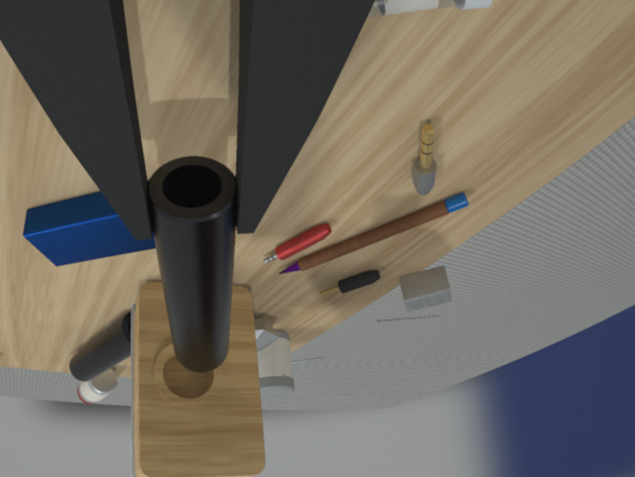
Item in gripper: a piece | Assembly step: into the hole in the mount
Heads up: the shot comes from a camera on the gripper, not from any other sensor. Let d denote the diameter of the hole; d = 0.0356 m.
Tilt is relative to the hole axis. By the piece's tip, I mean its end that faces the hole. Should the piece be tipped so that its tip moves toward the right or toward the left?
Its tip should move toward the left.

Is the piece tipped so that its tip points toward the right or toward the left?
Its tip points toward the right.

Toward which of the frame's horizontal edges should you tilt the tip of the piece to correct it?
Toward the top edge

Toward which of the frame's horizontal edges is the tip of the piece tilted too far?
Toward the bottom edge

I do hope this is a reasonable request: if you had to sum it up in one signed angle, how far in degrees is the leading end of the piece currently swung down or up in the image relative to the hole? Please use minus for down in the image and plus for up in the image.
-5.6°

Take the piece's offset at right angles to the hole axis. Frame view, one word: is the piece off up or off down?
up

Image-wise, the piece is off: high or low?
High

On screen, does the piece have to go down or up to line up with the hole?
Down
